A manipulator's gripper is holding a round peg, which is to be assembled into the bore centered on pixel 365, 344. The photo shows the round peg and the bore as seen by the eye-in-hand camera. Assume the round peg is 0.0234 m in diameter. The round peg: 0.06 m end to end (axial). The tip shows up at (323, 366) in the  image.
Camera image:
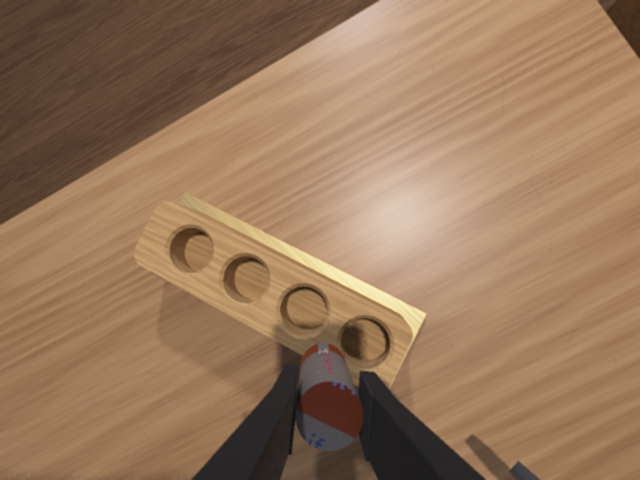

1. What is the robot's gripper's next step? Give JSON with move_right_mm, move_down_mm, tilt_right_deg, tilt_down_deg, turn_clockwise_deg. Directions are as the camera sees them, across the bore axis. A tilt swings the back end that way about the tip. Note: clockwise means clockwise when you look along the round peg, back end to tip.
{"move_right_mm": 21.4, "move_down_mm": -10.0, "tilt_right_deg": -9, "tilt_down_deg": -1, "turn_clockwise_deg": 0}
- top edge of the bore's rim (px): (364, 318)
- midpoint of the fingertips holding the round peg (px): (327, 394)
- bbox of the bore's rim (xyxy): [340, 318, 390, 369]
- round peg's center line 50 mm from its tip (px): (328, 404)
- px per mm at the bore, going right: 1.9
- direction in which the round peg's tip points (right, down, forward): [-0.03, 0.07, 1.00]
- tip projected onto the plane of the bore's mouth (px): (325, 361)
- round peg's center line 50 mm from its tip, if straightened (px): (307, 402)
